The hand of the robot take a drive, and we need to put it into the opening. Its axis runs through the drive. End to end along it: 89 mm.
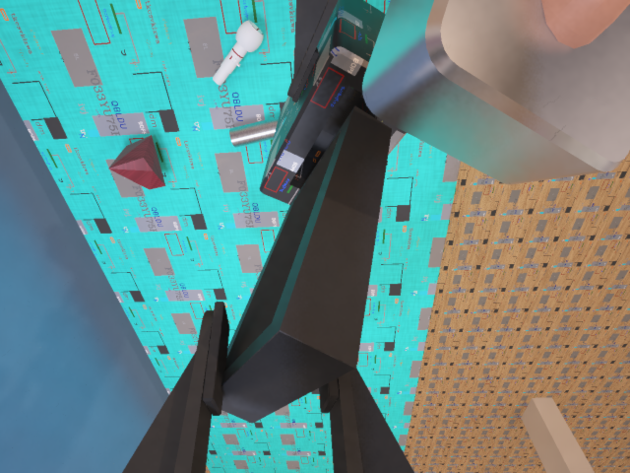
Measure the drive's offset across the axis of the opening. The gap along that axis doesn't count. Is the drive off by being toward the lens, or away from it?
Toward the lens, 3.1 mm.
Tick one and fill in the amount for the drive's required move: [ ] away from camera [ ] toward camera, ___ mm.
Away from camera, 3.1 mm
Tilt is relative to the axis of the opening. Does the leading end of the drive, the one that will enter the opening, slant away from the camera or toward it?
away
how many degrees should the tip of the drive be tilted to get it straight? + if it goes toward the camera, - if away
+4°
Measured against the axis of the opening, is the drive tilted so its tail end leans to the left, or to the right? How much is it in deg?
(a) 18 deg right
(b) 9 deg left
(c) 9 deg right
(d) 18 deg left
b
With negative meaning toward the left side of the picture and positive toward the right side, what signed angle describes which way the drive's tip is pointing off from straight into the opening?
+9°
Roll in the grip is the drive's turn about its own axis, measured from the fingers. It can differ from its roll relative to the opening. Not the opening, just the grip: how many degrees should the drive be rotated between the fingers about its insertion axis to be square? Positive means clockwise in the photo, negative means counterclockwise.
-22°
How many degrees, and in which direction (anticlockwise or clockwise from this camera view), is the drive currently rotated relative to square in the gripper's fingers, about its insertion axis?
22°, clockwise
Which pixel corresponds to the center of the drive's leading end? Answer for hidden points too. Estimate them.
[334, 171]
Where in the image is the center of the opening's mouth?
[332, 149]
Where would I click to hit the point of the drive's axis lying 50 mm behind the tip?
[304, 262]
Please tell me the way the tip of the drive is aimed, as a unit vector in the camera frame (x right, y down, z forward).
[0.24, -0.68, 0.69]
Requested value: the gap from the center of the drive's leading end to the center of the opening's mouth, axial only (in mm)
19.7 mm
